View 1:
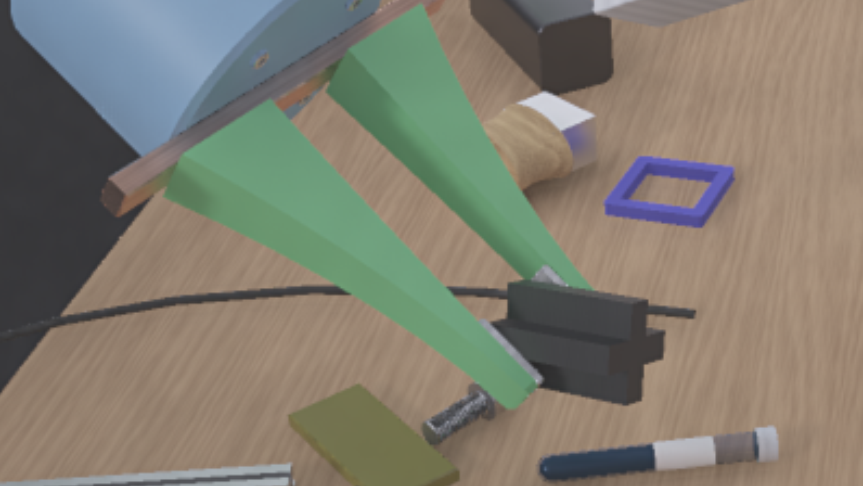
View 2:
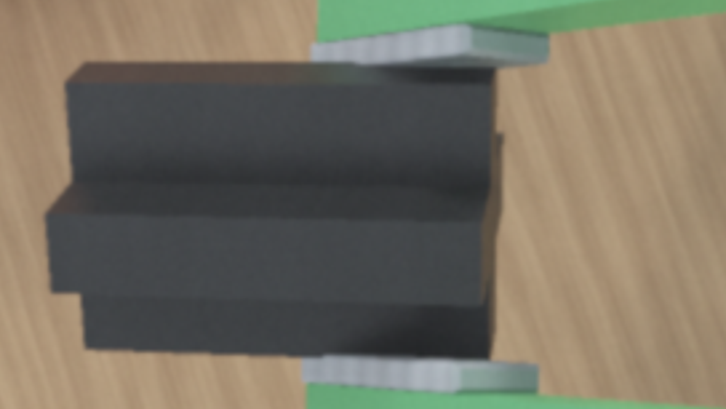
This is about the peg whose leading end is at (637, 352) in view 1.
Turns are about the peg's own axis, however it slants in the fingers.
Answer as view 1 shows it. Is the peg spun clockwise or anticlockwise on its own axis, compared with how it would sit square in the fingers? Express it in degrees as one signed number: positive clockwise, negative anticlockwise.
+21

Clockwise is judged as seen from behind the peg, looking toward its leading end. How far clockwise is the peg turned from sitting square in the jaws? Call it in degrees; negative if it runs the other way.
-21

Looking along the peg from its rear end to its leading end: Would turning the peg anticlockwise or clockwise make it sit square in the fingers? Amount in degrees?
clockwise, 21 degrees
